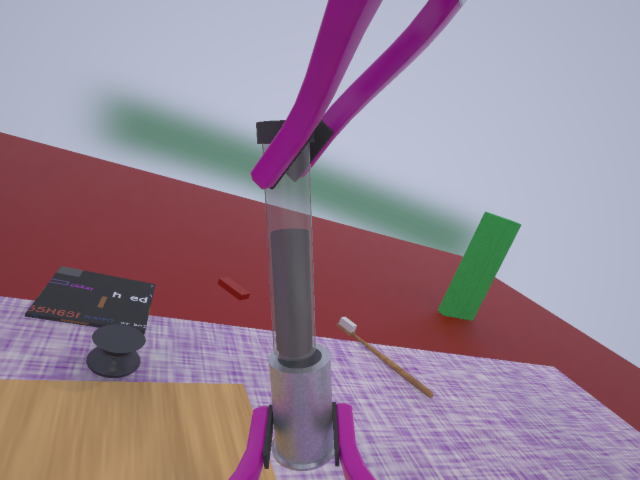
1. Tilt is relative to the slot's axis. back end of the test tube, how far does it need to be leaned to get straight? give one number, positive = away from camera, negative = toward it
-2°
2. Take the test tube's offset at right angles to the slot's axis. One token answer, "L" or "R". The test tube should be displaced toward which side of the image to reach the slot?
R
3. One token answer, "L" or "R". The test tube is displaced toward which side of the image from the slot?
L
